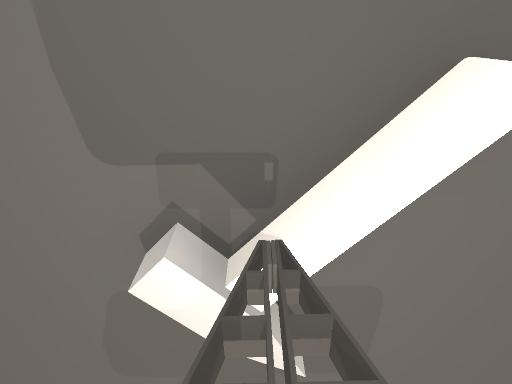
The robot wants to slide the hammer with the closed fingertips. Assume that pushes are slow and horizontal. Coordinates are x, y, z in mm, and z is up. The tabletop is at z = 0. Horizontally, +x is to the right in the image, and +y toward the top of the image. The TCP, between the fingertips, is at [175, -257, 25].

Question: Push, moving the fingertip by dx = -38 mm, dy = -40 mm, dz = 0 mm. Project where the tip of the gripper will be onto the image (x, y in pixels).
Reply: [198, 312]

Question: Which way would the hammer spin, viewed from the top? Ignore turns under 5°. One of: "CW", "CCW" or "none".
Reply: CCW

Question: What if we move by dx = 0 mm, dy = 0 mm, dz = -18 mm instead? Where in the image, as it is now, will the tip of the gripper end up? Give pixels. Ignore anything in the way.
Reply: [268, 232]

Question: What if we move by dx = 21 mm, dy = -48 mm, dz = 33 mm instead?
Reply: [317, 382]

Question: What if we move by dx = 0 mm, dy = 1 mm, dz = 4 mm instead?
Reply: [270, 257]

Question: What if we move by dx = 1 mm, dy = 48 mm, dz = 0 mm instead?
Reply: [274, 161]

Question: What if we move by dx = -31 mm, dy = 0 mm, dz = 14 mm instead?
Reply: [202, 274]
